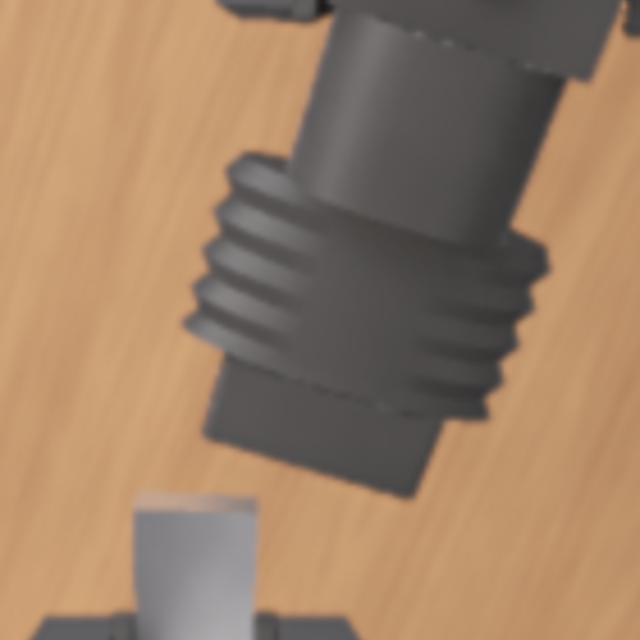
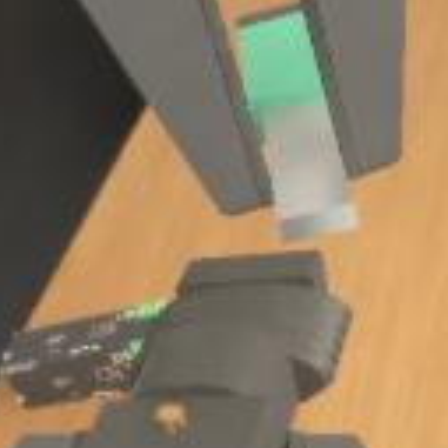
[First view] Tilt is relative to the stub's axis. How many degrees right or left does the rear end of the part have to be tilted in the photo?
15° left.
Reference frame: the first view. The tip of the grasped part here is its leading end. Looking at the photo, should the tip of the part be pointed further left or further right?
It should be pointed further right.
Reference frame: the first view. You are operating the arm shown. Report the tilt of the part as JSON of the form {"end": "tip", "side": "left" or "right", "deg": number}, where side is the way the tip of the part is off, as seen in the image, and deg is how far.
{"end": "tip", "side": "left", "deg": 15}
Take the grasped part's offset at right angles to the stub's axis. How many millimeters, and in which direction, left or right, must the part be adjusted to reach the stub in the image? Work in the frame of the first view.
11 mm, left
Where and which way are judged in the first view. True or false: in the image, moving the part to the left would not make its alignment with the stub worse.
True
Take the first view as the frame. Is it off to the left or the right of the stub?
right
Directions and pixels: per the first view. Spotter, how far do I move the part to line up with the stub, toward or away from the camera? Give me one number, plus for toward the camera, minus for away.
+7 mm
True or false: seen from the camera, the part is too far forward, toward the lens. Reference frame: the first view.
False
